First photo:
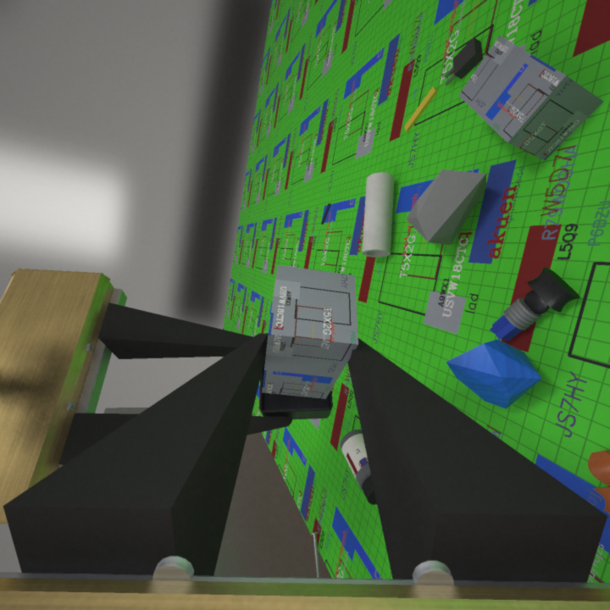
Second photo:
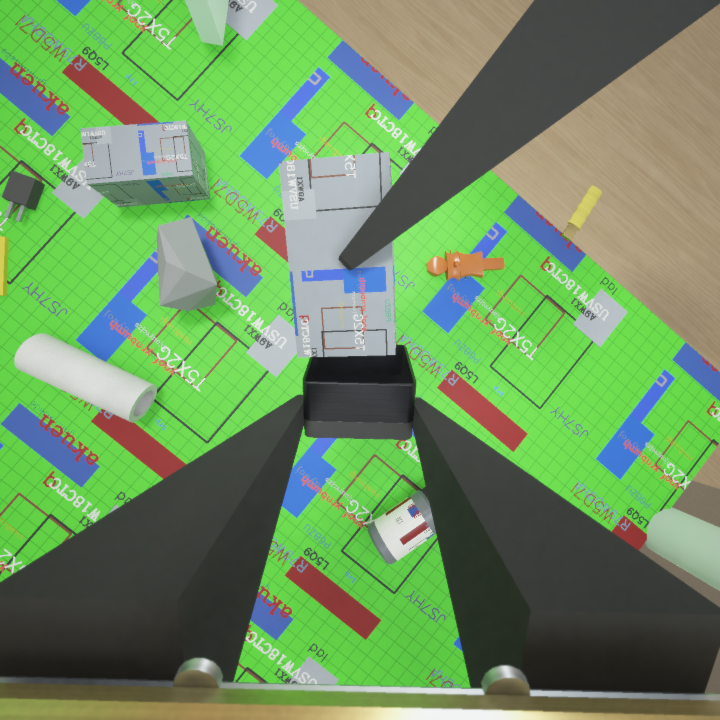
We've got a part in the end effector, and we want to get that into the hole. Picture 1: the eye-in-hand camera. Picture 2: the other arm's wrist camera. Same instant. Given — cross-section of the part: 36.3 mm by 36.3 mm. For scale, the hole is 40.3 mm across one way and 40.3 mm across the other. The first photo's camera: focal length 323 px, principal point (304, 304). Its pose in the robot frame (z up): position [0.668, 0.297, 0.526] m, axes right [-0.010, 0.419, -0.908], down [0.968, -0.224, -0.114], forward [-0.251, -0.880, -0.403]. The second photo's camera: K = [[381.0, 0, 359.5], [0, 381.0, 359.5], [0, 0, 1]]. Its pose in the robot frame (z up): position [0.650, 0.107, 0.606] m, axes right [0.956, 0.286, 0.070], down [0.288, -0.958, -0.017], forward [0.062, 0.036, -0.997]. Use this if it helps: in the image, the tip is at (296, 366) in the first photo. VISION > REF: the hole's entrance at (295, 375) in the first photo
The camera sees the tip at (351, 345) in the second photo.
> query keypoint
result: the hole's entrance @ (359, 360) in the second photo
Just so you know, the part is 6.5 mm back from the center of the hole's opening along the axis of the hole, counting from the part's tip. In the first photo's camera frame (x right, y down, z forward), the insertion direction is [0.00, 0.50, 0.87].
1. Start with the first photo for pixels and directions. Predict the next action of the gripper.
Tilt the part's tail end 8.6 degrees to the left and 4.0 degrees nearer to the camera, pivoting on its tip. Twist it 5.4 degrees anticlockwise, as seen from its tail end. Shift the part 3.5 mm nearer to the camera. Then guide it straight in.

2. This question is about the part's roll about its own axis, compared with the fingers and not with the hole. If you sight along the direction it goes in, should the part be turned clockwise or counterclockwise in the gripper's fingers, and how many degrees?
Counterclockwise, 2.1 degrees

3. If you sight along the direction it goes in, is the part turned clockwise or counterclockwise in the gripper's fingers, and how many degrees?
Clockwise, 2.1 degrees
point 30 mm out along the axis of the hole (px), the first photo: (294, 357)
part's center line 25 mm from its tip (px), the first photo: (301, 346)
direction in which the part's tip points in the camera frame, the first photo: [-0.14, 0.56, 0.81]
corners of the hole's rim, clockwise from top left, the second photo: (317, 343), (403, 345), (414, 383), (304, 380)
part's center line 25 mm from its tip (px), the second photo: (348, 284)
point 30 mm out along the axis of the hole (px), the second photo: (361, 289)
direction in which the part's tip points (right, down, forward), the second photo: [0.05, 0.97, 0.25]
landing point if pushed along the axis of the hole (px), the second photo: (351, 360)
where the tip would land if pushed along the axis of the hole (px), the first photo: (296, 369)

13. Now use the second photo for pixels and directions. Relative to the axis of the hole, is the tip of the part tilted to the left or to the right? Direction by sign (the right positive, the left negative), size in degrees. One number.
4.3
